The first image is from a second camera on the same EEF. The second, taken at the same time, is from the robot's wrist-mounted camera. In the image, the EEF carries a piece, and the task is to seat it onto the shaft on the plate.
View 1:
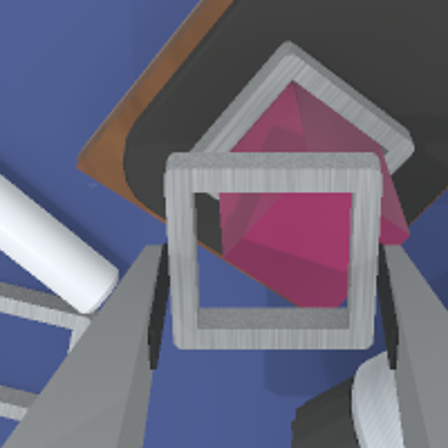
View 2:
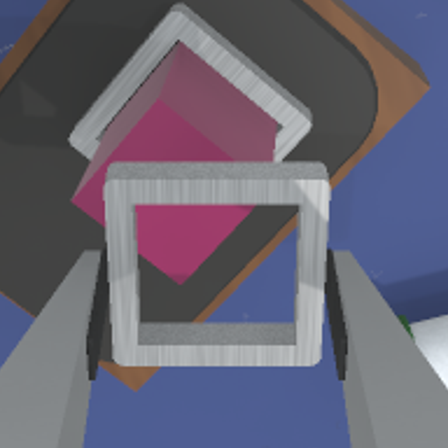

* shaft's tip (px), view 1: [317, 246]
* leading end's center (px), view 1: [273, 243]
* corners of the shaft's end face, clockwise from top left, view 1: [310, 164], [410, 235], [323, 321], [223, 258]
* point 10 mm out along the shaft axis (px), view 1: [325, 287]
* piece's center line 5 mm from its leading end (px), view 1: [273, 262]
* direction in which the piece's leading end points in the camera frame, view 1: [0.00, -0.52, 0.86]
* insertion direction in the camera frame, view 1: [-0.08, -0.57, 0.82]
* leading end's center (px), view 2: [217, 256]
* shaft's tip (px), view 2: [170, 195]
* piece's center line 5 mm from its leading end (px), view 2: [217, 276]
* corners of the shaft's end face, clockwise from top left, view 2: [158, 98], [271, 189], [180, 285], [71, 201]
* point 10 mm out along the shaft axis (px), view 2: [160, 226]
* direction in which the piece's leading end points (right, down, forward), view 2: [0.00, -0.52, 0.86]
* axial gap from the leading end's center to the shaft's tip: 6.9 mm
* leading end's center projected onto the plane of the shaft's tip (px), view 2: [220, 234]
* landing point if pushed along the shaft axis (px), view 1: [269, 216]
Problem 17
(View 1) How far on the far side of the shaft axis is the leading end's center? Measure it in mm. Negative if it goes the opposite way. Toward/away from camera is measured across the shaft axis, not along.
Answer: -6.3
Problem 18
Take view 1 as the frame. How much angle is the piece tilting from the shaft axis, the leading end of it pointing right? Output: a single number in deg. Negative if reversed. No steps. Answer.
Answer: +4
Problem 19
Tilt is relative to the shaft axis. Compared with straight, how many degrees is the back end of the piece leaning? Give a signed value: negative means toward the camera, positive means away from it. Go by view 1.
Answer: -5°
